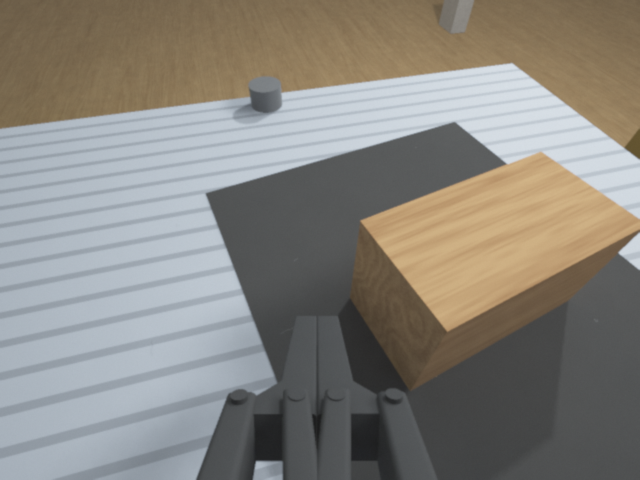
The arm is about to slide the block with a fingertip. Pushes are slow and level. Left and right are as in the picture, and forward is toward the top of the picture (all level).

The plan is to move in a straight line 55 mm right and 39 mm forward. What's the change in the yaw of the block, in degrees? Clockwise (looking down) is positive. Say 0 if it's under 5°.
8
